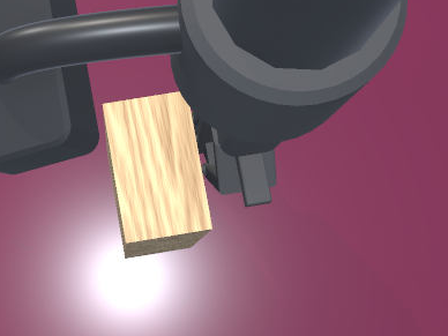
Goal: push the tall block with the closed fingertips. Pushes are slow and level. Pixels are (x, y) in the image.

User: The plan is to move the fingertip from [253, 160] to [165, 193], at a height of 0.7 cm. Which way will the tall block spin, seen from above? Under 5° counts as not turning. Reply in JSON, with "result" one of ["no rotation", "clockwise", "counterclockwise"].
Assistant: {"result": "no rotation"}
